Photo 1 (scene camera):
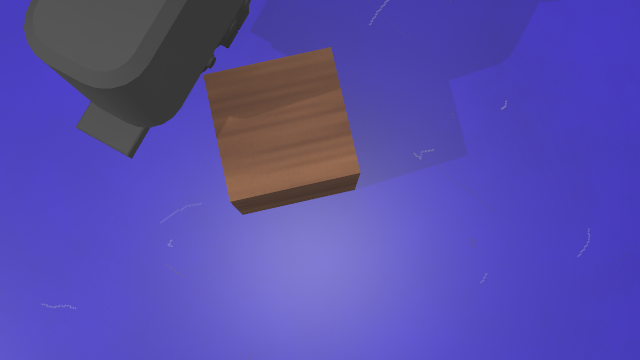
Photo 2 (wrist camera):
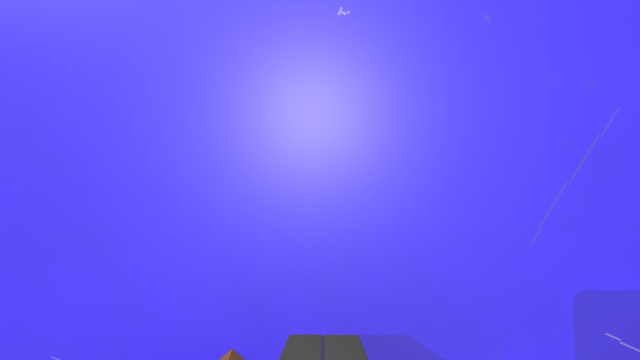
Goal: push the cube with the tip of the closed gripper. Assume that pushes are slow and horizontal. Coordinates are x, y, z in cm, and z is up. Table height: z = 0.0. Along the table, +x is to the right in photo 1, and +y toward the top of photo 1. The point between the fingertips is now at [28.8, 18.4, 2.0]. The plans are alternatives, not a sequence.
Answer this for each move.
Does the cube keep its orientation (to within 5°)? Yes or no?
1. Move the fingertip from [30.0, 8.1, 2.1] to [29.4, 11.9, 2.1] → No
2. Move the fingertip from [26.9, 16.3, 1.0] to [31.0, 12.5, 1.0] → No
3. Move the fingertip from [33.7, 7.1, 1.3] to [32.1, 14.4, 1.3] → No
